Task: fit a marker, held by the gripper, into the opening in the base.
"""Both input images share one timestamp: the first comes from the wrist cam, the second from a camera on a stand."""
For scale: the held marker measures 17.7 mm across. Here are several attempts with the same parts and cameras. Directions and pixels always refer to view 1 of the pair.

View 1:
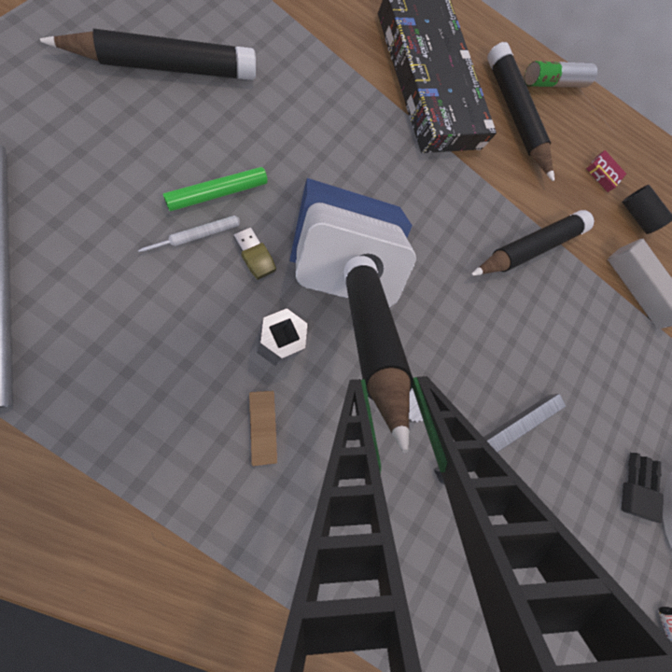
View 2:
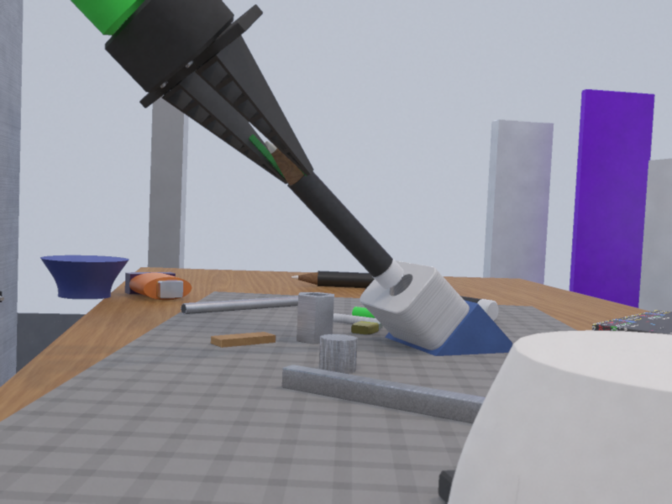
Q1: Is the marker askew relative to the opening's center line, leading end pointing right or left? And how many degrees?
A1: 0 deg
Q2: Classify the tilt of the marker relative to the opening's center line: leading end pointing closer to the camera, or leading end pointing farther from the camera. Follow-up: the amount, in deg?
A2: 0 deg
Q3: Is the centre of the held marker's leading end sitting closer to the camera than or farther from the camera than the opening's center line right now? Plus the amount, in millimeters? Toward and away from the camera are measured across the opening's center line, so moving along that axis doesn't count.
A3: 2.8 mm closer

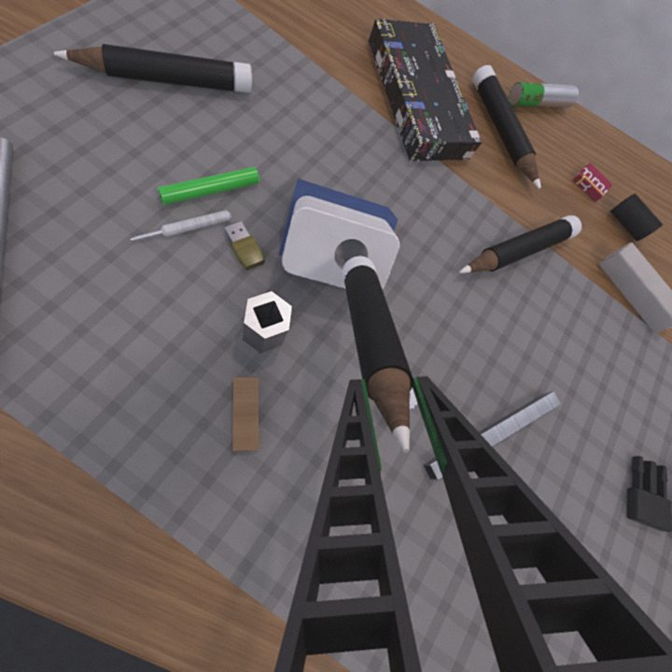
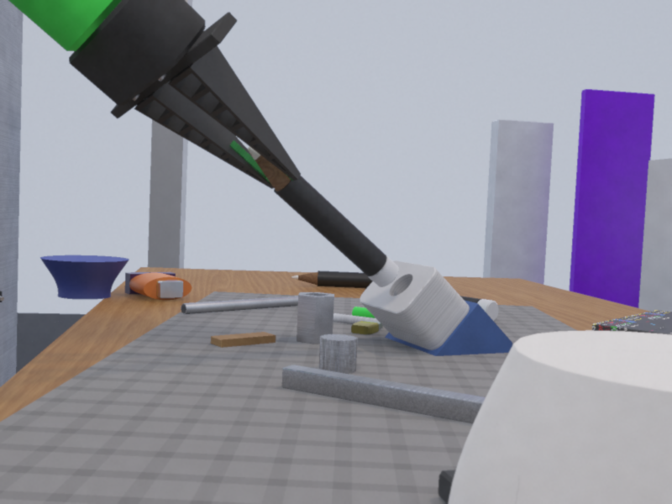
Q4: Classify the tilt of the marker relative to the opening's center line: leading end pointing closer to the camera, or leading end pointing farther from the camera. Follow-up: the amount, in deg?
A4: 6 deg closer
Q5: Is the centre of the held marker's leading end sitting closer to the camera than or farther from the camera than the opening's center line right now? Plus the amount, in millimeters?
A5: 5.3 mm farther

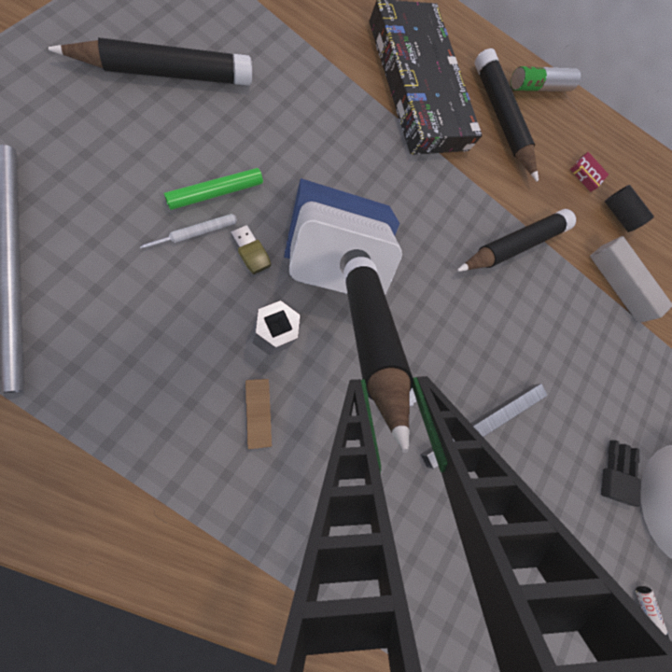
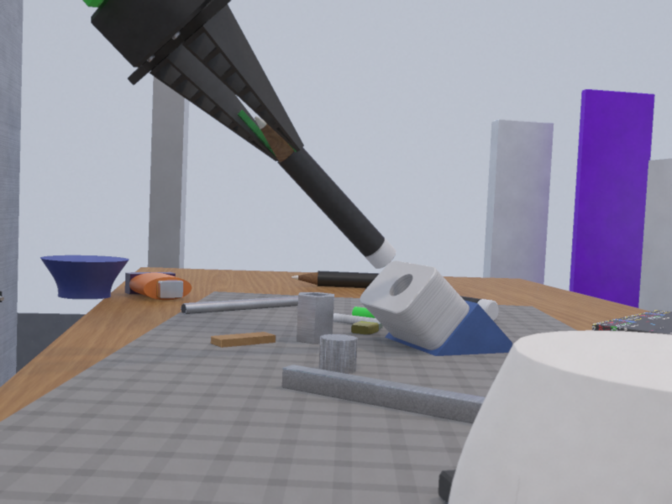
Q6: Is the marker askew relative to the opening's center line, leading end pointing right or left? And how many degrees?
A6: 0 deg
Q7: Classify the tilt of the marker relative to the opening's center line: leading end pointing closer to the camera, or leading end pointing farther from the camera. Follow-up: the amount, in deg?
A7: 0 deg
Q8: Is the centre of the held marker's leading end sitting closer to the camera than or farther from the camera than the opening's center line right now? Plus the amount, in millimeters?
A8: 4.3 mm closer

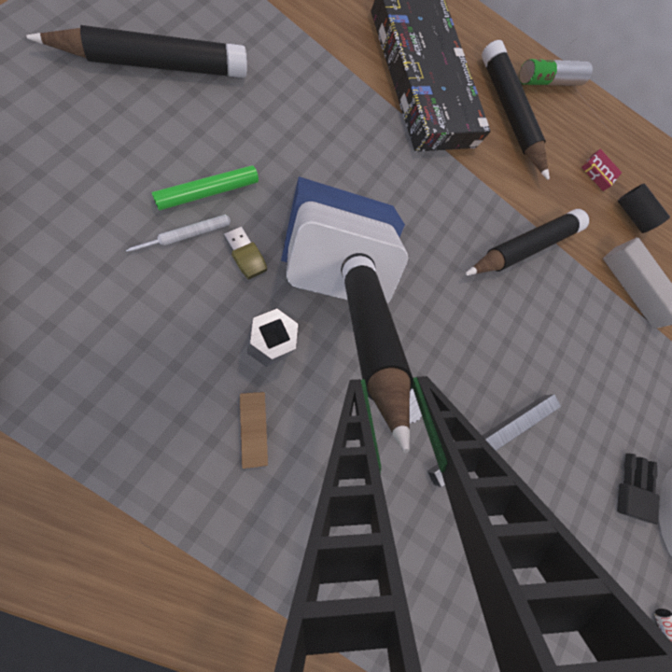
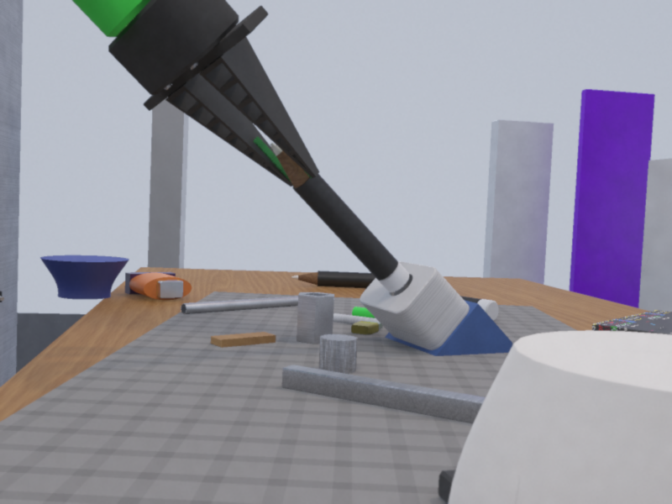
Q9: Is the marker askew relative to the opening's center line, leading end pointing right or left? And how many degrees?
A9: 0 deg
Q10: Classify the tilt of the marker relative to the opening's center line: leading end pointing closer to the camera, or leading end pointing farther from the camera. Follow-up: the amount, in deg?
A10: 0 deg
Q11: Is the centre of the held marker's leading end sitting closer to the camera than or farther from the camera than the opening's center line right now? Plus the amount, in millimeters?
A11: 0.0 mm
